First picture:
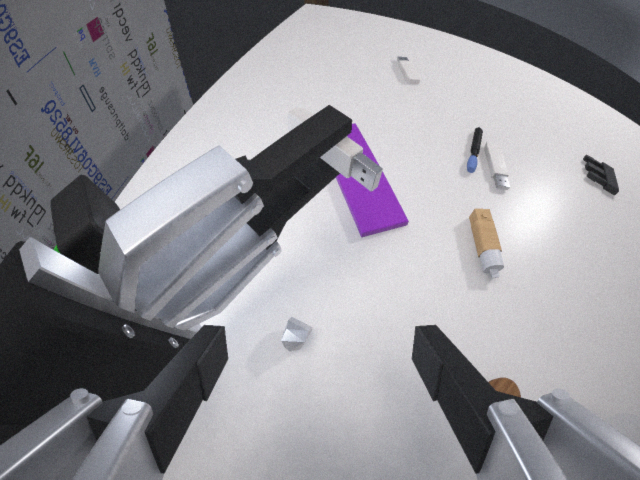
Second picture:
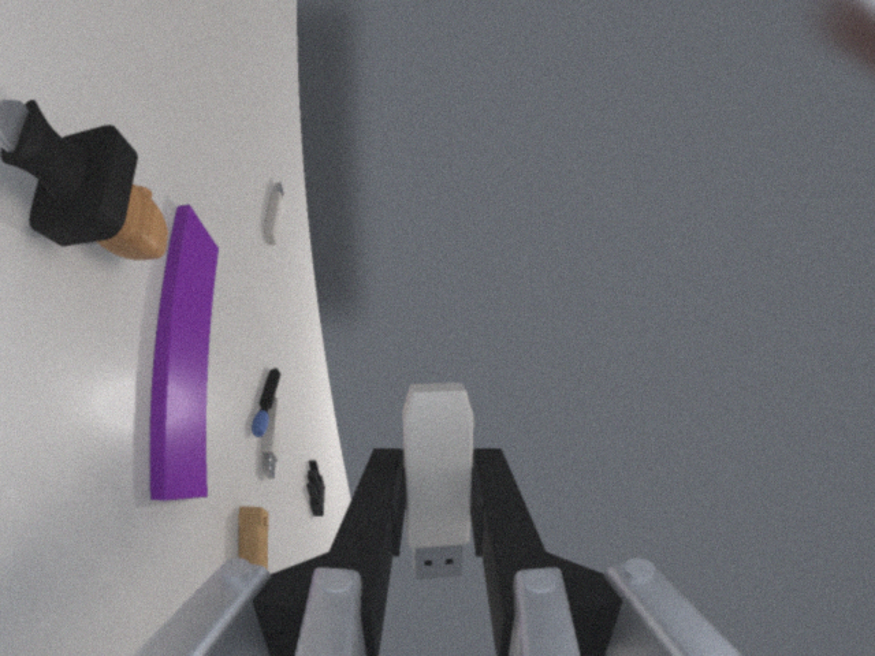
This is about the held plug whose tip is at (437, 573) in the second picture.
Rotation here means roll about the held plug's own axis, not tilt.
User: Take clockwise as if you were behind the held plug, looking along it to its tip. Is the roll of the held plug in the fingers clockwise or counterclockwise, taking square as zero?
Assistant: Counterclockwise
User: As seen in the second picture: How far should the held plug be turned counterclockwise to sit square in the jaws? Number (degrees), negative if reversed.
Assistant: -7
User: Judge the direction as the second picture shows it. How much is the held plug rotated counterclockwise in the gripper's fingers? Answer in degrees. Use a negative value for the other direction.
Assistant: 7
